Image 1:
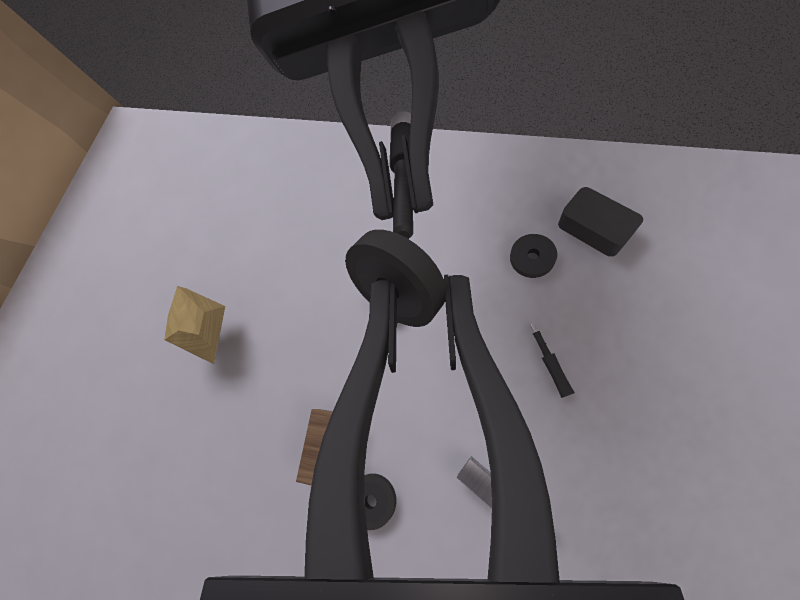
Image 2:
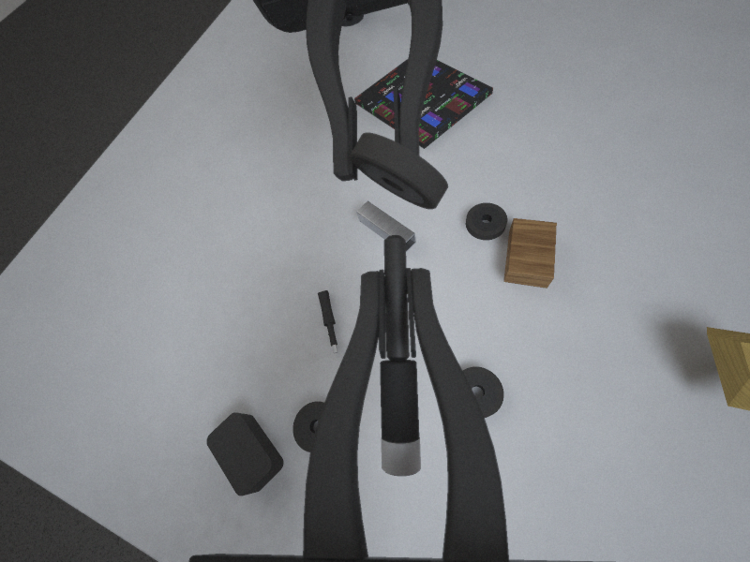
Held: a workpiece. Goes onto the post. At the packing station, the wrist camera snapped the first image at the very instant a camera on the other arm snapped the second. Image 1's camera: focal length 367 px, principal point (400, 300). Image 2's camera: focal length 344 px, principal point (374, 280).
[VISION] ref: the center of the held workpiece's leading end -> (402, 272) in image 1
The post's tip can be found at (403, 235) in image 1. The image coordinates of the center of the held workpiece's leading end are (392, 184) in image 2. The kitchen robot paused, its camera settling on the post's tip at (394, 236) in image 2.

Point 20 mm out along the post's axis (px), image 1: (403, 269)
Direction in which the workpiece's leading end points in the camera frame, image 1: [0.57, -0.67, 0.48]
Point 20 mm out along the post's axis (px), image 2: (393, 192)
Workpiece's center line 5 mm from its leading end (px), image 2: (398, 174)
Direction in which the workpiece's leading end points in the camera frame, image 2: [-0.51, 0.86, 0.09]
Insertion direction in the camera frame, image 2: [0.02, 0.99, -0.14]
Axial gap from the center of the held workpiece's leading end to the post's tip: 22.9 mm
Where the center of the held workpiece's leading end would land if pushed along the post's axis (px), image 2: (393, 235)
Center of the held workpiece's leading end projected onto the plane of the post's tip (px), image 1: (402, 232)
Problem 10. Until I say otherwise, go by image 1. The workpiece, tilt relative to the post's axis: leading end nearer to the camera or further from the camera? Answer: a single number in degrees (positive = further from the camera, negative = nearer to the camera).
+0.3
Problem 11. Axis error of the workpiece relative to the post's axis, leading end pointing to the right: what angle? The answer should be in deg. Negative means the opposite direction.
+34.2
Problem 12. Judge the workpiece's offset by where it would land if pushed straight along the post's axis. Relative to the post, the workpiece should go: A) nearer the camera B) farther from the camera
B
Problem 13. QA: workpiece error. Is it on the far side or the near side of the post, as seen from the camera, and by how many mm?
Near side, 1.9 mm
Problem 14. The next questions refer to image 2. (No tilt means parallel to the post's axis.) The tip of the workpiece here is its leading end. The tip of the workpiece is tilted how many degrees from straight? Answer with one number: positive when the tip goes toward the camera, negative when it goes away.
-12.0°
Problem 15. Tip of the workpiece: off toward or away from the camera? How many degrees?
Away, 12.0°
